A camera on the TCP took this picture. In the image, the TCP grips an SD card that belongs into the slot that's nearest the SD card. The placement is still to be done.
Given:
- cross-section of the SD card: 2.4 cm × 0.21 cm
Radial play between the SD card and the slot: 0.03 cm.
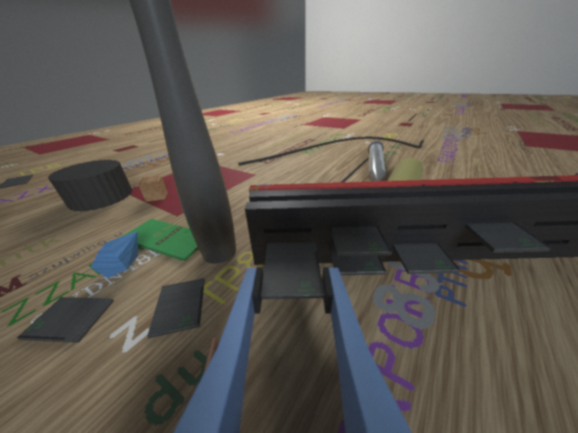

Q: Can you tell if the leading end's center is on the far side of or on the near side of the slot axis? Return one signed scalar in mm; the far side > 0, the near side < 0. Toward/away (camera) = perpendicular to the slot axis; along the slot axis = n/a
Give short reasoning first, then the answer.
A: Leading end at [291, 244], slot at [287, 230]
Gap along the axis ≈ 6.5 mm
Pushed straight in, it lands at [291, 236]
Its miss has a component of 5.3 px to the far side
Scale that way ≈ 1.54 px/mm
Offset = 5.3 / 1.54 = 3.4 mm
=> +3.4
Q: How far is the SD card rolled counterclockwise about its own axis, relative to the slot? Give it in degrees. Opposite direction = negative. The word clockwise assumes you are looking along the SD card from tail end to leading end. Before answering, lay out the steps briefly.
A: Across its leading end, its midline runs from [267, 244] to [315, 243]
Matched to the slot, that would run from [267, 245] to [315, 243]
So it's rolled about 2° clockwise
=> -2
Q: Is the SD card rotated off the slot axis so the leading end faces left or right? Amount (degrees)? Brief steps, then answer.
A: Leading end at [291, 244]
30 mm back along its center line: [292, 293]
If it were straight, that would be at [291, 293]
The difference has a component of 1.7 px right
At about 2.56 px/mm, that's 1.7 / 2.56 = 0.7 mm
Its tail end leans asin(0.7 / 30) = 1° that way, so its leading end points left
=> left, 1 degree
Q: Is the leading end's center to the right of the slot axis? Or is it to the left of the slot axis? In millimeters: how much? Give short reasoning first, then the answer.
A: Leading end at [291, 244], slot at [287, 230]
Gap along the axis ≈ 6.5 mm
Pushed straight in, it lands at [291, 236]
Its miss has a component of 4.0 px right
Scale that way ≈ 1.93 px/mm
Offset = 4.0 / 1.93 = 2.1 mm
=> right, 2.1 mm
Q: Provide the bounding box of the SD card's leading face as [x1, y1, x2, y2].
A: [267, 242, 315, 246]
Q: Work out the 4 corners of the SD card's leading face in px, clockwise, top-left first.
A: [267, 242], [315, 242], [315, 245], [267, 246]
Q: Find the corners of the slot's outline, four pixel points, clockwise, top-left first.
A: [263, 229], [311, 227], [311, 232], [264, 233]
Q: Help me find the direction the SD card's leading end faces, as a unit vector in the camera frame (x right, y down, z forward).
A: [-0.02, -0.55, 0.84]
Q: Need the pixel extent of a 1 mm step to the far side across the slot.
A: 1.6
